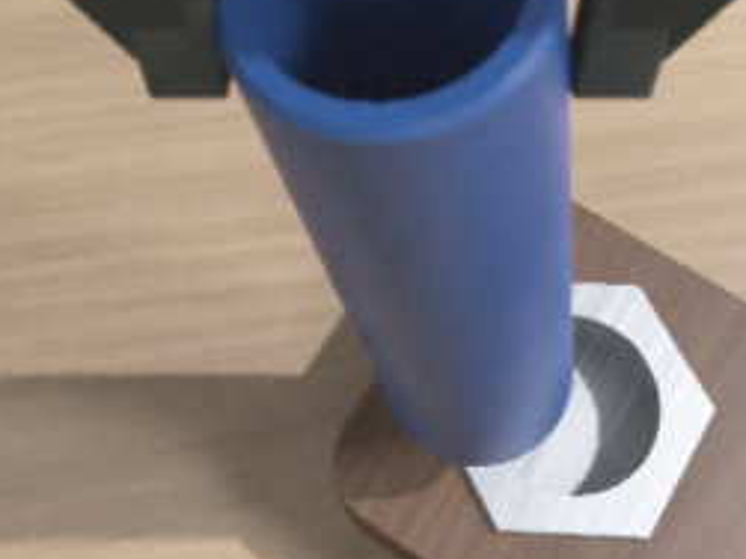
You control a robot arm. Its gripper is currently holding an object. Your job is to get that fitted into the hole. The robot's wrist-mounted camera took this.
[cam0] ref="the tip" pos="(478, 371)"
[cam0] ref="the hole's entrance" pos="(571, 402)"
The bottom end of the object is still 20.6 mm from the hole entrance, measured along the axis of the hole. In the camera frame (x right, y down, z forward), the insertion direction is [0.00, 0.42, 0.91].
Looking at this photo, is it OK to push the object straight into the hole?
Not yet. Tilt the object's tail end 7.6° to the right and 4.7° toward the bottom of the picture, pivoting on its tip. Move the object 19.9 mm to the right and 1.7 mm toward the bottom of the picture. Then guide it straight in.
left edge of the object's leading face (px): (385, 375)
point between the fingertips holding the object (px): (400, 74)
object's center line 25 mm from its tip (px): (468, 327)
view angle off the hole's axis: 13.6°
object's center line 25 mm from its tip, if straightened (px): (488, 338)
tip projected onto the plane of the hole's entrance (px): (471, 393)
